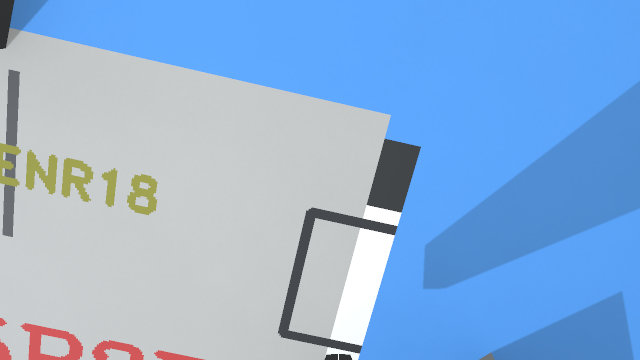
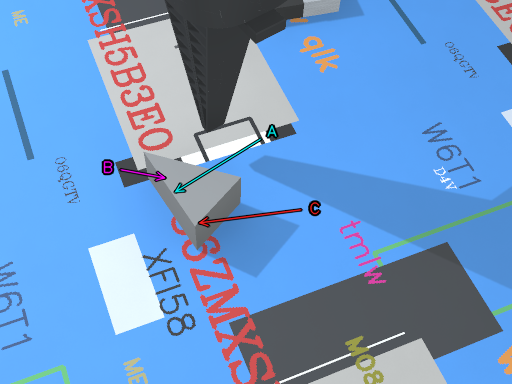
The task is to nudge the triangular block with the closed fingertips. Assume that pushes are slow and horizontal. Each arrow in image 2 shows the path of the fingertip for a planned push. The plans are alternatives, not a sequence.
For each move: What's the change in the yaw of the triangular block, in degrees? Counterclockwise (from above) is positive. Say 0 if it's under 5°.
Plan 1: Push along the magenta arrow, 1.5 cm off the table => -22
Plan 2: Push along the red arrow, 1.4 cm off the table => -21
